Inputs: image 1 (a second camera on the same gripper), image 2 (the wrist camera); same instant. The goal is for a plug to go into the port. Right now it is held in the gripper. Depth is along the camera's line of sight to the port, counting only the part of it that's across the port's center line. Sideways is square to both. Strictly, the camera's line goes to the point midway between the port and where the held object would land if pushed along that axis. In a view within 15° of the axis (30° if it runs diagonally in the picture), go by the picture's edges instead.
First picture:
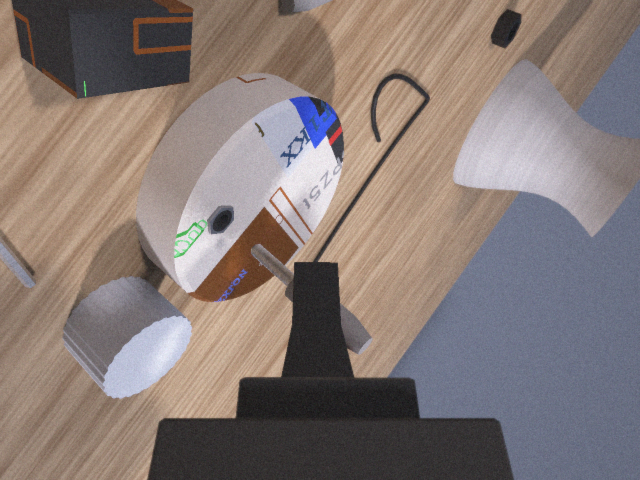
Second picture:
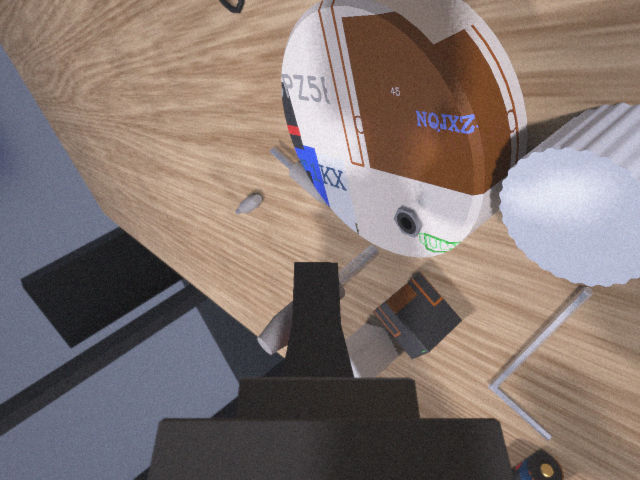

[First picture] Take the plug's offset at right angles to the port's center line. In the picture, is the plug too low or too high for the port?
It's too low in the picture.

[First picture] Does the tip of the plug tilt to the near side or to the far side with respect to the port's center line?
far side

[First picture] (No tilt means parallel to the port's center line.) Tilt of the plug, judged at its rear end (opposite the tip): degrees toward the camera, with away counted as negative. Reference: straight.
2°

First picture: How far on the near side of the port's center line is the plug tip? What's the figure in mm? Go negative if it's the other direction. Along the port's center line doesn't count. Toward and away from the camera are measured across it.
0

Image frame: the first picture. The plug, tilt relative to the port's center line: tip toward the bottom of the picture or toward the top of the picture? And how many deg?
3° up

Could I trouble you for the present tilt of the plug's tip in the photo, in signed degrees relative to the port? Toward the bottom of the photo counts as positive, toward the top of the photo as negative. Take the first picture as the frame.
-3°
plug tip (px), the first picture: (254, 248)
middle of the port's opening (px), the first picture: (222, 220)
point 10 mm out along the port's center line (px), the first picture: (244, 237)
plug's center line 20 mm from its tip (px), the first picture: (300, 289)
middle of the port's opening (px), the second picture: (406, 223)
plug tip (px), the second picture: (374, 249)
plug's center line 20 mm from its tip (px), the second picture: (329, 289)
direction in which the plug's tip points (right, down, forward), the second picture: [0.70, -0.55, 0.45]
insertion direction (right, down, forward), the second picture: [0.74, -0.51, 0.43]
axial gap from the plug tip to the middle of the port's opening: 15 mm
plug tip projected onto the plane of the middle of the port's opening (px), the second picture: (408, 224)
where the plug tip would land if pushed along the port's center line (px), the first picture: (220, 222)

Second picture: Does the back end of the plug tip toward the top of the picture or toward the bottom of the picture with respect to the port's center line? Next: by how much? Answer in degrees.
4° down
